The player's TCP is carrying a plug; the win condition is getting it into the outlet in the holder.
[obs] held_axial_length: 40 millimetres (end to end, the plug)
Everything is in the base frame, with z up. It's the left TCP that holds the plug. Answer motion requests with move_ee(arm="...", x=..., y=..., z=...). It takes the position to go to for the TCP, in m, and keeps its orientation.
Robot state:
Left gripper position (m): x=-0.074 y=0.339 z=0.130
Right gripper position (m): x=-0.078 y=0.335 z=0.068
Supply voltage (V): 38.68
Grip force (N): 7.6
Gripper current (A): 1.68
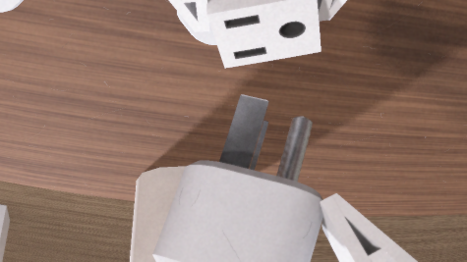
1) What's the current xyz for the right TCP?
x=-0.078 y=0.335 z=0.068
